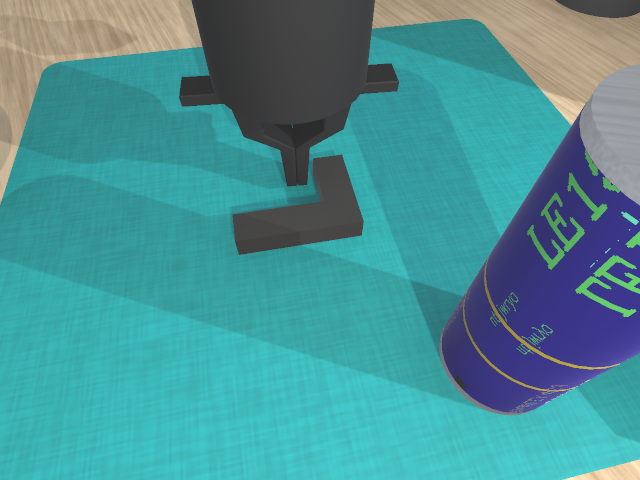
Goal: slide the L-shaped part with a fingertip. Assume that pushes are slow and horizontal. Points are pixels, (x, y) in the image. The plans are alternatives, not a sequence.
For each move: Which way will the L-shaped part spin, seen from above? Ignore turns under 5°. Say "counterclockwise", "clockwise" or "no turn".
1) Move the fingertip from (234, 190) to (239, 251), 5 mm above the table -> counterclockwise
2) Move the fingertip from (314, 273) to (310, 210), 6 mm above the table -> no turn
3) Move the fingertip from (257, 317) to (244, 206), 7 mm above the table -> clockwise
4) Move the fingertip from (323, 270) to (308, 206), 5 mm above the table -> no turn
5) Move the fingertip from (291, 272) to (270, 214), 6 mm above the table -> clockwise
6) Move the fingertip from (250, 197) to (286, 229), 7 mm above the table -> counterclockwise
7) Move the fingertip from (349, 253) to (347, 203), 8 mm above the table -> counterclockwise
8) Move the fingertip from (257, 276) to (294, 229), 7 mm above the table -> clockwise
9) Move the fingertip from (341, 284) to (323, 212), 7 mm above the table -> counterclockwise
